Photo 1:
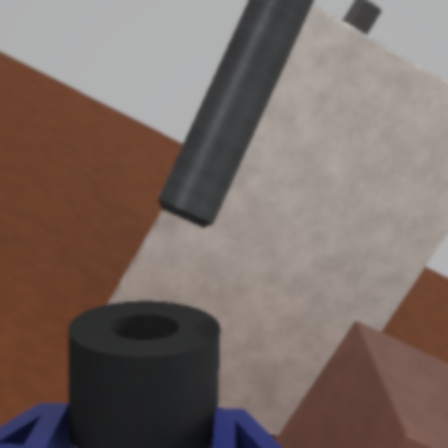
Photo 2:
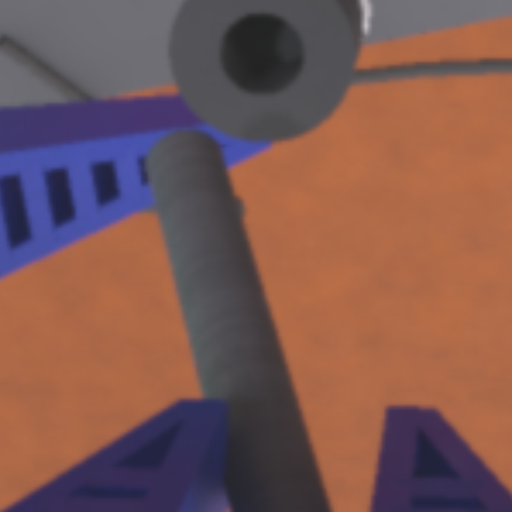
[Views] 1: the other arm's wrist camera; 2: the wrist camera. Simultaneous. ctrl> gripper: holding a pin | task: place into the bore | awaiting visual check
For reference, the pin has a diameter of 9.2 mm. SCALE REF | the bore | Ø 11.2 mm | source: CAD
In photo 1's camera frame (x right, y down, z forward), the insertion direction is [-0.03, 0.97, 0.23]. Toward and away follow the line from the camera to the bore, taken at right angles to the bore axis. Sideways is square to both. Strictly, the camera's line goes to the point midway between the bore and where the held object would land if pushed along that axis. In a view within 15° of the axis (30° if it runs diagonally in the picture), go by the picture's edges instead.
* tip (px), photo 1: (182, 218)
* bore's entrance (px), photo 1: (144, 326)
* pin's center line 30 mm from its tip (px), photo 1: (264, 38)
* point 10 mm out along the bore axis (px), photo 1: (145, 267)
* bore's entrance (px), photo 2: (262, 54)
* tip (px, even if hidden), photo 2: (182, 153)
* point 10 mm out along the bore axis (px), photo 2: (251, 74)
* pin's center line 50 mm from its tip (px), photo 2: (268, 465)
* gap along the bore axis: 20.5 mm
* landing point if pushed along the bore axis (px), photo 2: (209, 105)
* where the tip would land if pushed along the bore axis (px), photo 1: (179, 346)
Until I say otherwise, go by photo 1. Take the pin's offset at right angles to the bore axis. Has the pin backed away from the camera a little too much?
No
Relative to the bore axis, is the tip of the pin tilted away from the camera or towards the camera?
towards
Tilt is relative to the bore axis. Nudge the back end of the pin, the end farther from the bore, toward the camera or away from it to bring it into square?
Toward the camera
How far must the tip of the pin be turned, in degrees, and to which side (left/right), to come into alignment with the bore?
24 degrees, right
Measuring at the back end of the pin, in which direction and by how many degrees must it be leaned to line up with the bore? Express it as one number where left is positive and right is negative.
+24°
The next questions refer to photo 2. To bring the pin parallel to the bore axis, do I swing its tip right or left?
right
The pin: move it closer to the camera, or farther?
Closer
